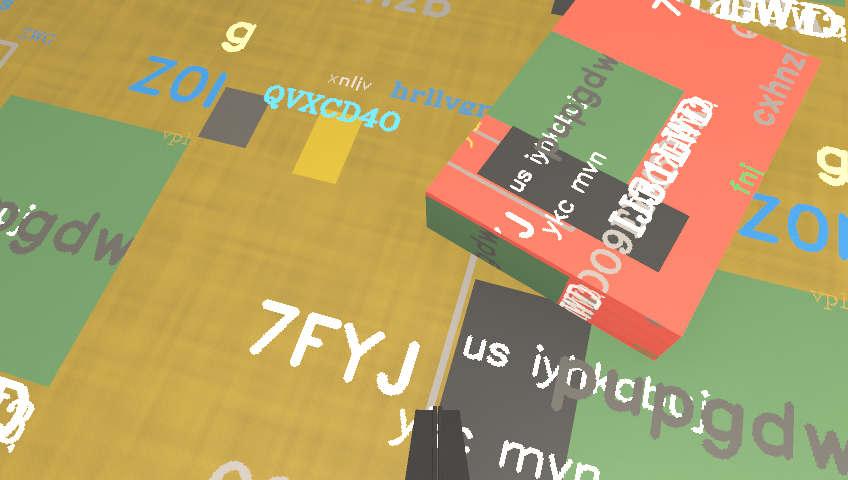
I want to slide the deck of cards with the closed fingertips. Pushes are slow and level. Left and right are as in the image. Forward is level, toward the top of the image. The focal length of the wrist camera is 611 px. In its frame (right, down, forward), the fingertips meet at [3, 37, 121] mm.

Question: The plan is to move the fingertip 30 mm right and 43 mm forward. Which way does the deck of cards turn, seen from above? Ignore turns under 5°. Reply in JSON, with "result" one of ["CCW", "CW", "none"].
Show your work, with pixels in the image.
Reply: The push goes from [437, 427] to [565, 232].
In the image, it goes mostly up.
The center of mass is at [624, 143].
The push's line passes through the center of mass.
Pushing up, through the center of mass, slides it with almost no turn.
Answer: {"result": "none"}

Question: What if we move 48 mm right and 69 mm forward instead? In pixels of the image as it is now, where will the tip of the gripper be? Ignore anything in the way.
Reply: [628, 139]
